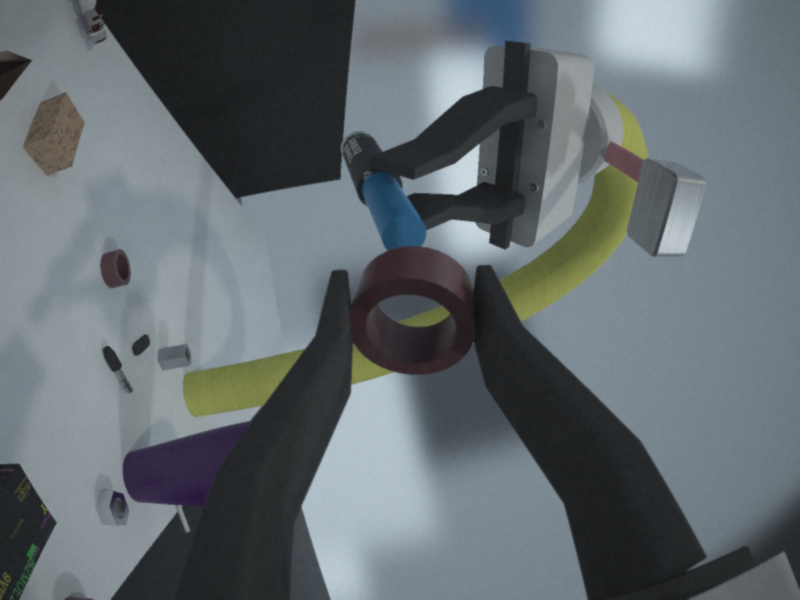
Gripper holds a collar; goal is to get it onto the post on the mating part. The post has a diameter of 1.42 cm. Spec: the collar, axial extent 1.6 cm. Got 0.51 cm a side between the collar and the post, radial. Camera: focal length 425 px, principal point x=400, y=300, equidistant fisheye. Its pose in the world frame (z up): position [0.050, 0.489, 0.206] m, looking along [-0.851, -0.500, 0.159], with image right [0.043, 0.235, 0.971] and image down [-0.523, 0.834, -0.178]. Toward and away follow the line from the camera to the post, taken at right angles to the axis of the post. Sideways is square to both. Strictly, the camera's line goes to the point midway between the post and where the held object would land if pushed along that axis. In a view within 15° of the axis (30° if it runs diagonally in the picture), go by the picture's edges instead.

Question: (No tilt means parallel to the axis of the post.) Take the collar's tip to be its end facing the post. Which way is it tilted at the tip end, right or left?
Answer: right
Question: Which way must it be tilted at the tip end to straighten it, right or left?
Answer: left
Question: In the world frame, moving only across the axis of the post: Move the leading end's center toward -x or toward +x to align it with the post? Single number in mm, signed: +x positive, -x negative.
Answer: 10.9
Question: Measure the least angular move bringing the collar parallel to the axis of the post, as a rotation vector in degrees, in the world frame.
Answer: [18, -7, 0]
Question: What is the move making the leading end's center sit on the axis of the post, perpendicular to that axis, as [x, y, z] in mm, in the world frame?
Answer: [10.9, -4.4, 0.8]
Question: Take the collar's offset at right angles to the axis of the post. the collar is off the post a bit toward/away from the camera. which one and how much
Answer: away, 10.8 mm
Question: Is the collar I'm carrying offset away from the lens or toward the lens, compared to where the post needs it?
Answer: It's offset away from the lens.
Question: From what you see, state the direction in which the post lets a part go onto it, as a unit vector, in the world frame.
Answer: [-0.37, -0.93, 0.01]
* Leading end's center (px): x=415, y=295
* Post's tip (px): x=404, y=236
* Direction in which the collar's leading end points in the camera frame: [0.11, -0.61, 0.79]
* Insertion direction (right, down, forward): [-0.22, -0.58, 0.78]
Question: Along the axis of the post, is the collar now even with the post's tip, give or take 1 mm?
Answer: No
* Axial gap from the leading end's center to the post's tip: 15.5 mm
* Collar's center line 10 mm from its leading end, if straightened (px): x=424, y=316
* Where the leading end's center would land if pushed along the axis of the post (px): x=403, y=268
